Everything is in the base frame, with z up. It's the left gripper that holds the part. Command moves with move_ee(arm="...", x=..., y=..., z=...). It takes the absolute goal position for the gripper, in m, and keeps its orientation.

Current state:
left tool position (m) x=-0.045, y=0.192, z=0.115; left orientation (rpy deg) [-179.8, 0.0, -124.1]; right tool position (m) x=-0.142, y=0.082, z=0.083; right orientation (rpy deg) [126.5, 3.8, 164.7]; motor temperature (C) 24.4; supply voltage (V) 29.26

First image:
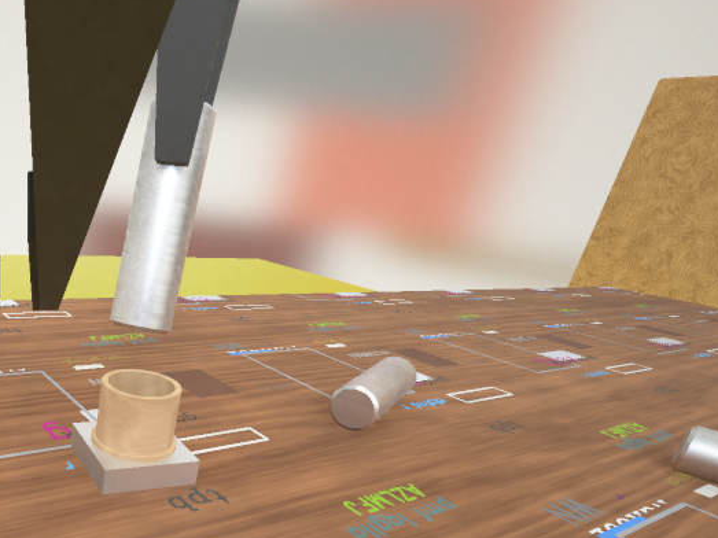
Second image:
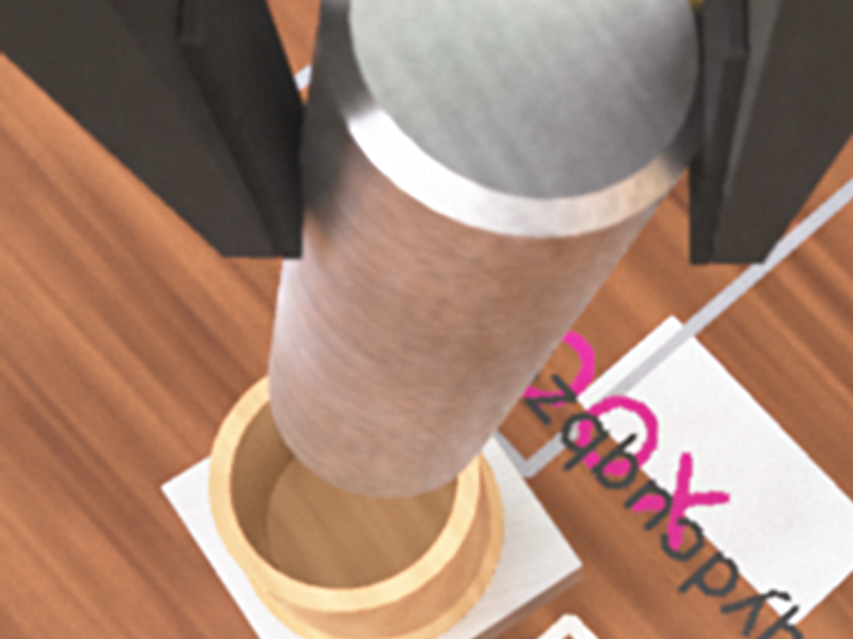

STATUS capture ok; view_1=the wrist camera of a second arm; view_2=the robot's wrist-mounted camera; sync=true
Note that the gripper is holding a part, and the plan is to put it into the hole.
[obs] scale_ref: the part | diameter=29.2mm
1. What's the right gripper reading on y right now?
0.082 m
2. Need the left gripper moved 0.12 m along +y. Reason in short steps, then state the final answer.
Now at x=-0.045, y=0.192, z=0.115
Move by x=0.000, y=0.120, z=0.000
x: -0.045 + 0.000 = -0.045
y: 0.192 + 0.120 = 0.312
z: 0.115 + 0.000 = 0.115
Answer: move_ee(arm="left", x=-0.045, y=0.312, z=0.115)
